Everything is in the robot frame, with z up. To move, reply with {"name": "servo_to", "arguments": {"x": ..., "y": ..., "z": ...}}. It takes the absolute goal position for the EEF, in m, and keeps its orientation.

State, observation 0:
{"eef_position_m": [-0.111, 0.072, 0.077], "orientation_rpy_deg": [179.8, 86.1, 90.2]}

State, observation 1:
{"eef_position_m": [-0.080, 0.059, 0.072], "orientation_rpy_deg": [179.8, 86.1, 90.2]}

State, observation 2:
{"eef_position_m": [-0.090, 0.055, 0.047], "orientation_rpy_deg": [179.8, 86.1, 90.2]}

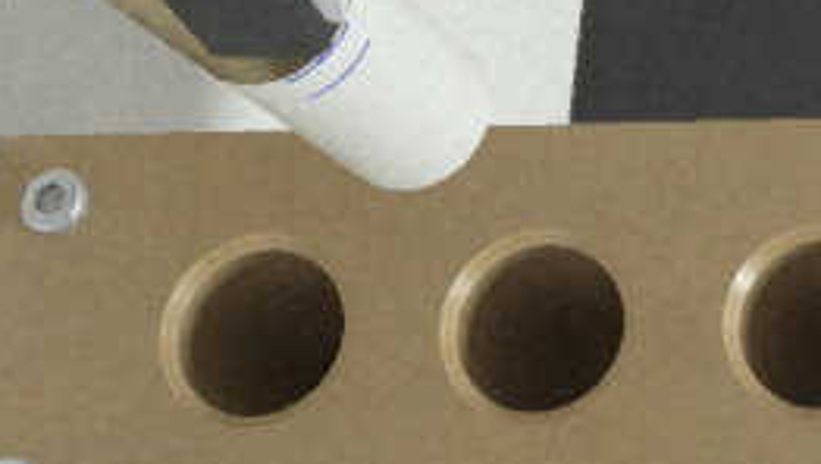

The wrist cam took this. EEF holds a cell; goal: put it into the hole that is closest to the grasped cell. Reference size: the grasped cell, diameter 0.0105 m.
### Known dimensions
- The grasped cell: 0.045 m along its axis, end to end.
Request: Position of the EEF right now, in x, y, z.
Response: [-0.090, 0.055, 0.047]
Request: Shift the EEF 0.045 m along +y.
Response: {"name": "servo_to", "arguments": {"x": -0.090, "y": 0.100, "z": 0.047}}
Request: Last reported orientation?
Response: [179.8, 86.1, 90.2]
